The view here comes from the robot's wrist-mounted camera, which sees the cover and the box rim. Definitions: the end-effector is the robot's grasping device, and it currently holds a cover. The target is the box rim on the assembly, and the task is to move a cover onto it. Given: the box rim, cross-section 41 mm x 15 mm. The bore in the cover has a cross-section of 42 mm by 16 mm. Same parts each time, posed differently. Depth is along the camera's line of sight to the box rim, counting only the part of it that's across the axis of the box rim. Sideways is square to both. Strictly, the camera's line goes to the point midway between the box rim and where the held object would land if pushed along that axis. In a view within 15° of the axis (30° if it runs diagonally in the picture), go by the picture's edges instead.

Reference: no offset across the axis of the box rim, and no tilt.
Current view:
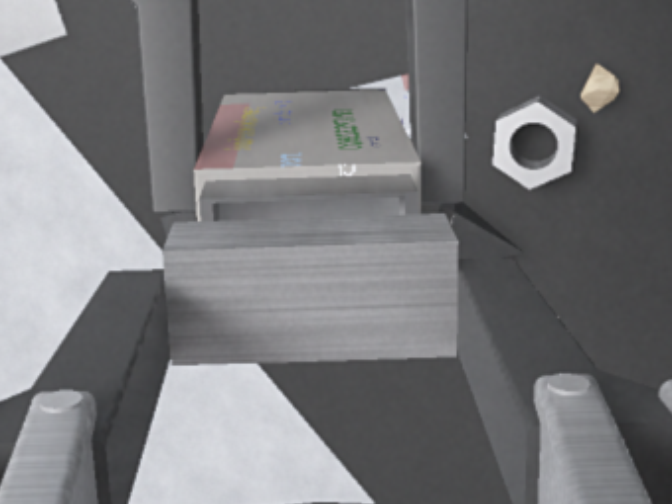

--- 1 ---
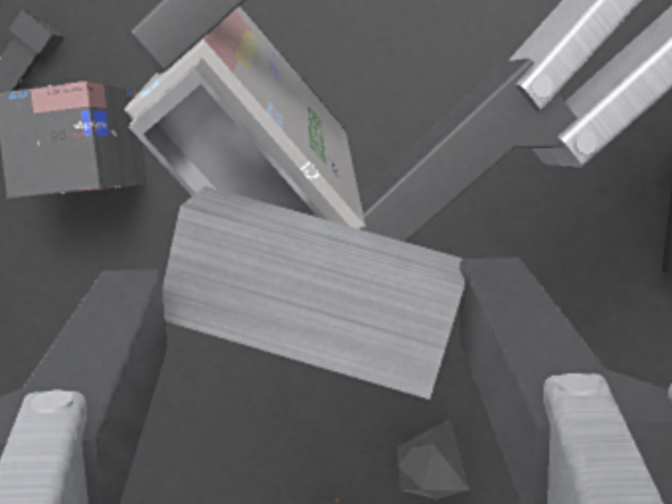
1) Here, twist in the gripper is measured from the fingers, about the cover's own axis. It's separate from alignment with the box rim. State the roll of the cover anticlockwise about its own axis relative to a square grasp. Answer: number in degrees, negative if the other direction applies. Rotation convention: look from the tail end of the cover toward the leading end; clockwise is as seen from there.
-16

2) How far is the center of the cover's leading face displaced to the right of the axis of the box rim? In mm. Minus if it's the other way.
14.0

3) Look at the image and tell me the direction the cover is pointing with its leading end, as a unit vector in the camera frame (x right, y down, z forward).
[0.15, -0.25, 0.96]

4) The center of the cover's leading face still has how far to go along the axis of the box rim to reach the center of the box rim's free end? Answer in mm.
Can't tell exactly from nearly end-on: probably 0 to 18 mm. A look from the side would settle it.

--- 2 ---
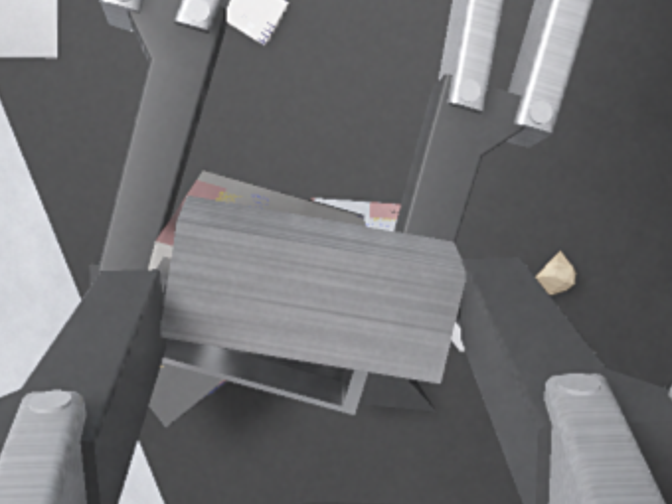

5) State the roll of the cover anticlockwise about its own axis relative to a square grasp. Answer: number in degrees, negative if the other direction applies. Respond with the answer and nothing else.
-12

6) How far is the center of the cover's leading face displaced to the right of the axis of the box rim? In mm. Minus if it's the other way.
8.5

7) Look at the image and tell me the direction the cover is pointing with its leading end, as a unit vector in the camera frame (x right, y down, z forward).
[-0.01, -0.30, 0.95]

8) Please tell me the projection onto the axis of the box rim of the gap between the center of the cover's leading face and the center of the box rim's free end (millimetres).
4.1 mm

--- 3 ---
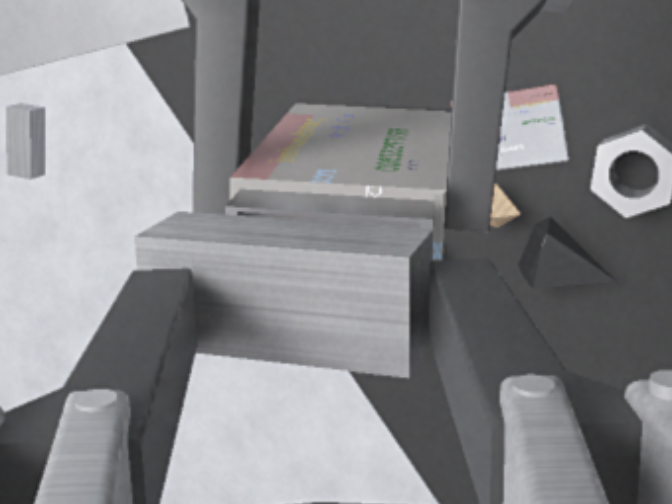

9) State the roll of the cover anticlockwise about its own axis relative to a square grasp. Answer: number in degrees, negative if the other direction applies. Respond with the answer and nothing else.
0

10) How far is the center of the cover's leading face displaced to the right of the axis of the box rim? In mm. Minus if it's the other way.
-2.3

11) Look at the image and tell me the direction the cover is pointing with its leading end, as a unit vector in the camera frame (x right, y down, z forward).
[0.33, -0.28, 0.90]

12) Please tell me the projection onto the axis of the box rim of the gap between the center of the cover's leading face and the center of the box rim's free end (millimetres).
31.3 mm

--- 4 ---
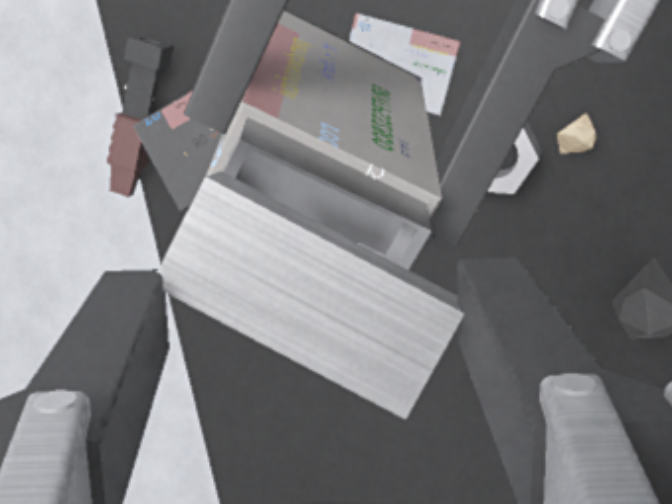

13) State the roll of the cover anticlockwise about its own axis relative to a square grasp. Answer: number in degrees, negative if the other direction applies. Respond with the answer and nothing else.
-30

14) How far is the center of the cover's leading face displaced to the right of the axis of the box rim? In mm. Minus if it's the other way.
0.0

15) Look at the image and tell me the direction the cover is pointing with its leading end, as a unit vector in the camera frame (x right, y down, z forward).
[0.06, -0.12, 0.99]

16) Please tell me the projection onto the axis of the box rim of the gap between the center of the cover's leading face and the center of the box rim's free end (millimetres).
27.6 mm

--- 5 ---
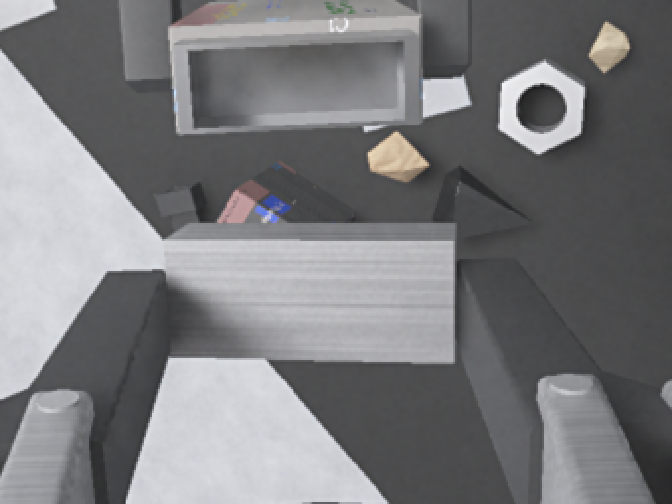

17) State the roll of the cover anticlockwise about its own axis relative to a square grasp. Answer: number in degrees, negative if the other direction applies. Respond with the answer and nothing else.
0

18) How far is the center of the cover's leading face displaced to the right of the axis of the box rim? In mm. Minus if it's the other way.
4.0

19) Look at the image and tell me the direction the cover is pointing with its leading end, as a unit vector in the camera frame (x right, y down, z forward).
[0.15, -0.19, 0.97]

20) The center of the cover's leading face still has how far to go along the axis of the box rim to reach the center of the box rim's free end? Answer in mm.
Can't tell exactly from nearly end-on: probably 0 to 18 mm. A look from the side would settle it.

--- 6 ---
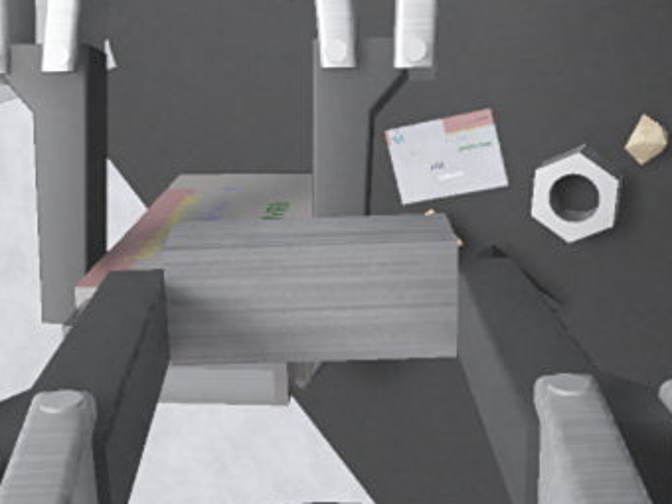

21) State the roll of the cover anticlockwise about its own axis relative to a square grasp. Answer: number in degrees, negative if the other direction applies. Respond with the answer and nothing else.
0

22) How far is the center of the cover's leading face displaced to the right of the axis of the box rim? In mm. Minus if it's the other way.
14.6

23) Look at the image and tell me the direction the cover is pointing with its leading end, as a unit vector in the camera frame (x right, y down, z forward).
[-0.01, -0.30, 0.95]

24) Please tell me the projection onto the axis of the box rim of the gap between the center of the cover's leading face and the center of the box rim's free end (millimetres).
4.1 mm

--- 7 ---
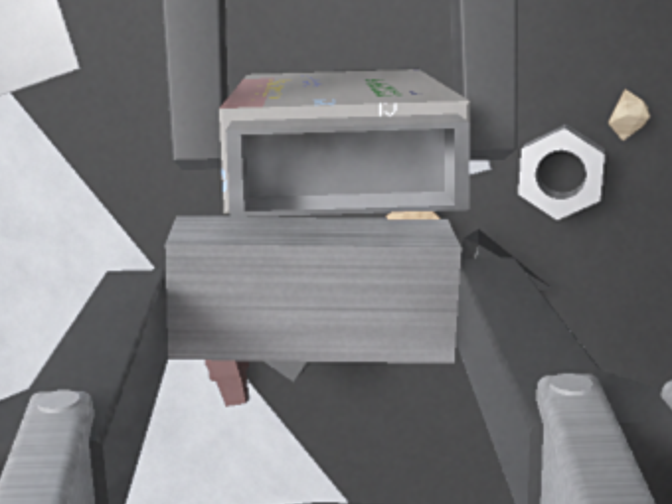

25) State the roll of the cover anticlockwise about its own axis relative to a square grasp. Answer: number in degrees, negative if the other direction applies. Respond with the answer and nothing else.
-3

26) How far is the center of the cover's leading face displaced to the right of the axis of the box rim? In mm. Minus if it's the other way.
-6.3

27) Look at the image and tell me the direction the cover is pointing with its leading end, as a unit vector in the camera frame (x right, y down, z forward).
[-0.01, -0.30, 0.95]

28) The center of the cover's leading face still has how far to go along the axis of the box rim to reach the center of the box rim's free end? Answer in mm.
Can't tell exactly from nearly end-on: probably 0 to 15 mm. A look from the side would settle it.
